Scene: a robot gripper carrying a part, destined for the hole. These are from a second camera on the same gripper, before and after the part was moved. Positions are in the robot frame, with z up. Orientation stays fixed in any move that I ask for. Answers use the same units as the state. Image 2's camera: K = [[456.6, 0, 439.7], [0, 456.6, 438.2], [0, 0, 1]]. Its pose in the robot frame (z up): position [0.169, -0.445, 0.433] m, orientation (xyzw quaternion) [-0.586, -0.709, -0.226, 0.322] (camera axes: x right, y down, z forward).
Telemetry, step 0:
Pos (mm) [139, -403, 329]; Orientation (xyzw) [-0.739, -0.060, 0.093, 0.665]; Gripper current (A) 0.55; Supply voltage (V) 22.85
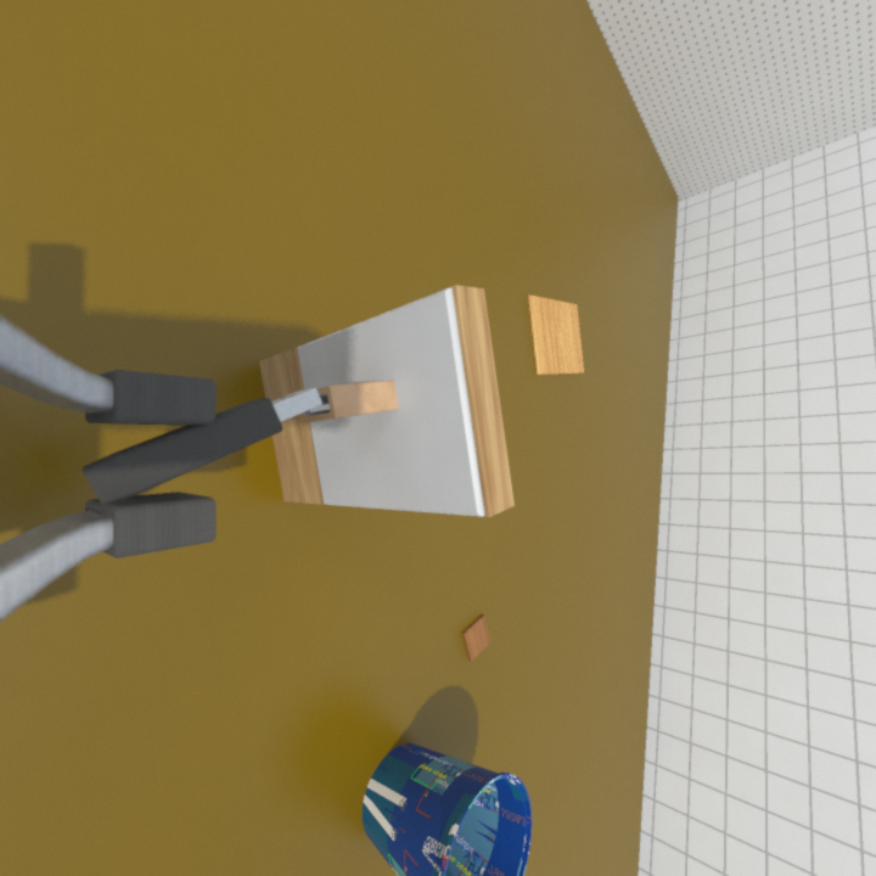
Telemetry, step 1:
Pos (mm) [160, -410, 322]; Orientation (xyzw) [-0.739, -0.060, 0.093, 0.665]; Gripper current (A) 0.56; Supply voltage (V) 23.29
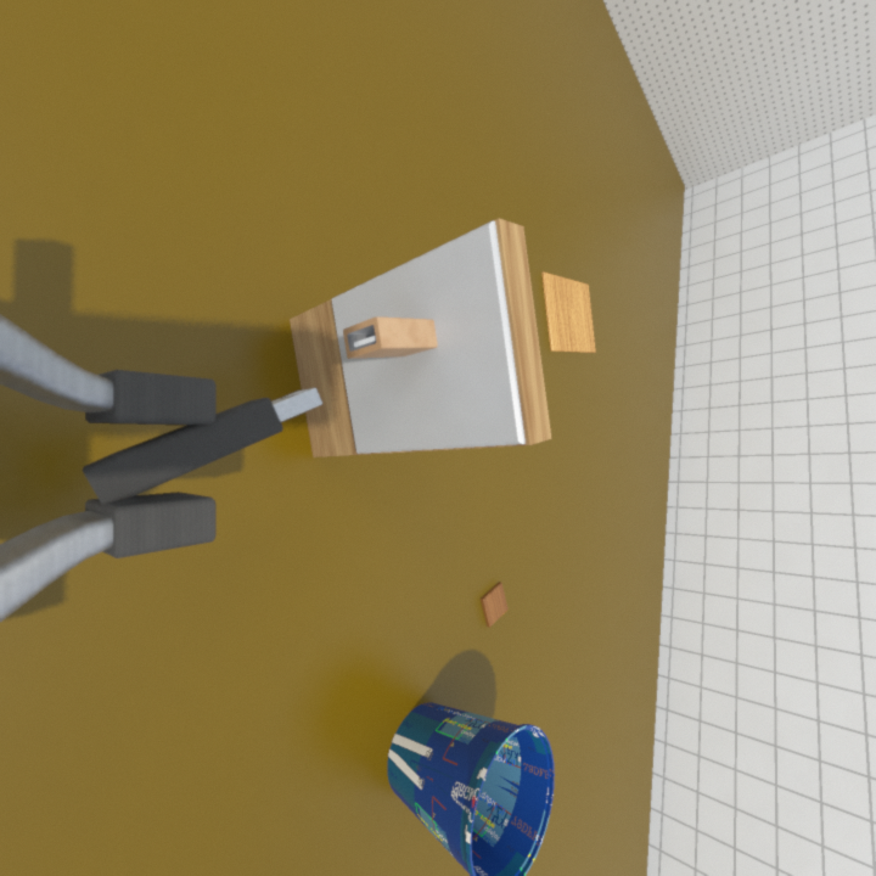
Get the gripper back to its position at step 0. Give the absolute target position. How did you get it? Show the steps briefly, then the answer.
Now at [160, -410, 322]
Move by [-21, 7, 7]
x: 160 - 21 = 139
y: -410 + 7 = -403
z: 322 + 7 = 329
Final answer: [139, -403, 329]
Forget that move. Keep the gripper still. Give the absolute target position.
[160, -410, 322]
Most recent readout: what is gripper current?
0.56 A
